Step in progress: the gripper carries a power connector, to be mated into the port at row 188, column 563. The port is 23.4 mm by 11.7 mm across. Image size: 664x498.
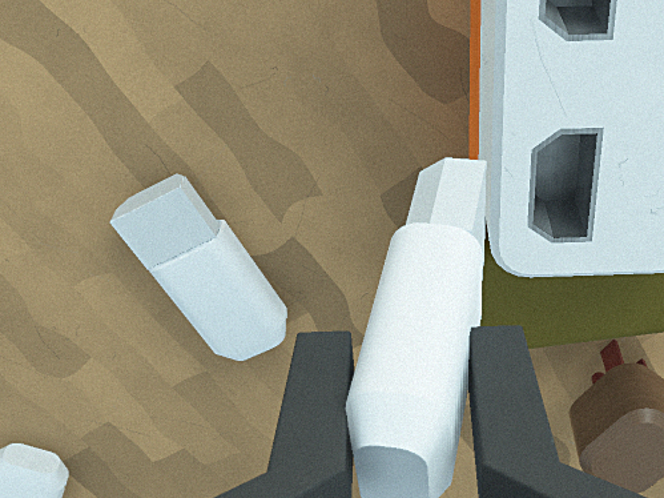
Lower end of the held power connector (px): [453, 209]
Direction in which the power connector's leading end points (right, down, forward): [0.17, -0.78, 0.60]
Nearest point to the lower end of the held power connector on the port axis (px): [585, 258]
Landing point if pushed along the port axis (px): [446, 142]
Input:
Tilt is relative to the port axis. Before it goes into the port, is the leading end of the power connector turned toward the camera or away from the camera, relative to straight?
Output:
toward
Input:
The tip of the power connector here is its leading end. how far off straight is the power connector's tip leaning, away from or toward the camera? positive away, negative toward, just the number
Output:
-11°
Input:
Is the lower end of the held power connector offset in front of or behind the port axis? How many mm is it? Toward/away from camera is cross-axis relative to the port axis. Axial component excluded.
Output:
In front, 16.0 mm
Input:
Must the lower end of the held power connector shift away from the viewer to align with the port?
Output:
Yes
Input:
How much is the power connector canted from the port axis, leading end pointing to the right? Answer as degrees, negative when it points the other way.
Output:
14
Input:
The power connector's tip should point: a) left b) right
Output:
a
